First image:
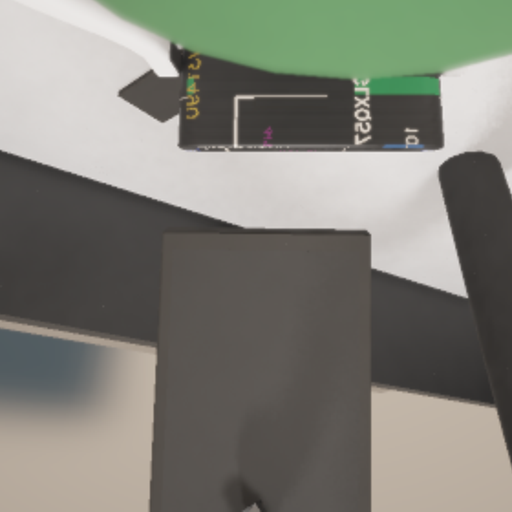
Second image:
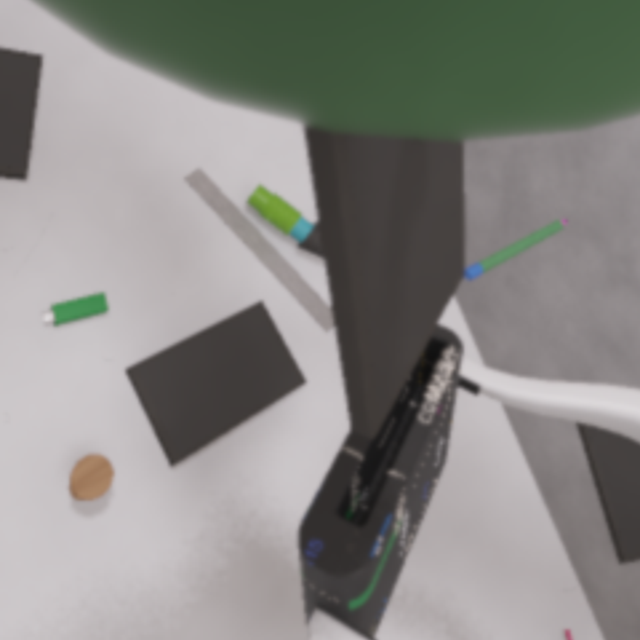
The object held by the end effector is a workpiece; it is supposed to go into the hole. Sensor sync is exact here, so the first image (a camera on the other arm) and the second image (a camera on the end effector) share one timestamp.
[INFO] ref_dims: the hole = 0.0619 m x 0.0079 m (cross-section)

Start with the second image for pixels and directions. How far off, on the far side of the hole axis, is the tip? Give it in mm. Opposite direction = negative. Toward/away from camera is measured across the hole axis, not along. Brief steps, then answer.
The second image: tip at (413, 343), hole at (397, 418)
The first image: tip at (267, 230), hole at (297, 149)
Let g be the gap along the axis, d the offset away from the second image's camera, and s the offset to the right in the second image
s ≈ 2.8 mm
In the second image it looks 19.4 mm out along the axis: 0.5 g + 0.86 d - 0.01 s = 19.4
In the first image it looks 23.8 mm out along the axis: 1.0 g + 0.02 d - 0.07 s = 23.8
Solving: g = 23.8 mm, d = 8.7 mm
=> +8.7

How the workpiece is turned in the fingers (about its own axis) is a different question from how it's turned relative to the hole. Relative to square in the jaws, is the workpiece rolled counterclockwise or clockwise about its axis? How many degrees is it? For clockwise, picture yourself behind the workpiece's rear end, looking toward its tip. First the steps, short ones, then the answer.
Across its tip, its midline runs from (403, 340) to (423, 347)
Square in the fingers, that would run from (401, 344) to (424, 343)
So it's rolled about 29° clockwise
=> clockwise, 29°

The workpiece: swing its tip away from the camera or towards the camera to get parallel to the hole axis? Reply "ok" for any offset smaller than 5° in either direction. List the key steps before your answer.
Tip at (413, 343)
50 mm back along its center line: (403, 205)
If it were straight, that would be at (424, 214)
The difference has a component of 8.4 px away from the camera
At about 2.98 px/mm, that's 8.4 / 2.98 = 2.8 mm
Its rear end leans asin(2.8 / 50) = 3° that way, so its tip points towards the camera
=> ok

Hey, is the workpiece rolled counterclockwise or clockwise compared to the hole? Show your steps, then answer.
Across its tip, its midline runs from (403, 340) to (423, 347)
Matched to the hole, that would run from (402, 340) to (423, 347)
So it's rolled about 2° clockwise
=> clockwise

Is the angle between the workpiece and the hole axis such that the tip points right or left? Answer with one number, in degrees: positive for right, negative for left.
+6

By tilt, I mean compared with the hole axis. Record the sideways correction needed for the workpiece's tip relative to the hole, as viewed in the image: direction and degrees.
Left, 6°
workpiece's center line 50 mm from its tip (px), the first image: (263, 410)
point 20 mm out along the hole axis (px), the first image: (297, 216)
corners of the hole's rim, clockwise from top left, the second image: (425, 332), (448, 341), (362, 525), (335, 511)
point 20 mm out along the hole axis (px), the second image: (400, 378)
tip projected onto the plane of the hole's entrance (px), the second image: (409, 392)
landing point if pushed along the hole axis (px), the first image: (268, 149)

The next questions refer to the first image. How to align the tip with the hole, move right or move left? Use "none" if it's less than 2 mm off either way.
right

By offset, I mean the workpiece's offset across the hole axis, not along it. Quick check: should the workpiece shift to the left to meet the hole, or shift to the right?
It should shift to the right.
